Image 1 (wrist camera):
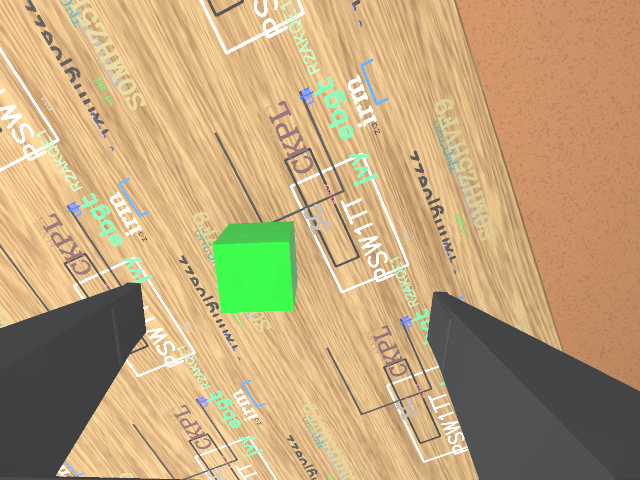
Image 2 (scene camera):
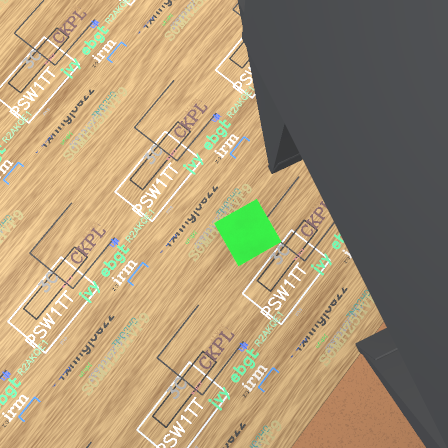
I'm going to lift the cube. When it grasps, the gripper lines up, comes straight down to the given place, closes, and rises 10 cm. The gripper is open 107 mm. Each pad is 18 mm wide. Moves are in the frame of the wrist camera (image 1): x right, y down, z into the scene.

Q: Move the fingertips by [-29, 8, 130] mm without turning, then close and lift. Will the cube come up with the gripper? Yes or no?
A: Yes

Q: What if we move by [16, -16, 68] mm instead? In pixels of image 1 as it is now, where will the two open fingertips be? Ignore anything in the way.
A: [227, 257] and [424, 263]

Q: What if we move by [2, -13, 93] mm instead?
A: [214, 261] and [390, 266]

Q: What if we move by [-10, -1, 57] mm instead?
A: [172, 286] and [379, 292]

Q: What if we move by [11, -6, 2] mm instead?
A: [175, 290] and [456, 298]
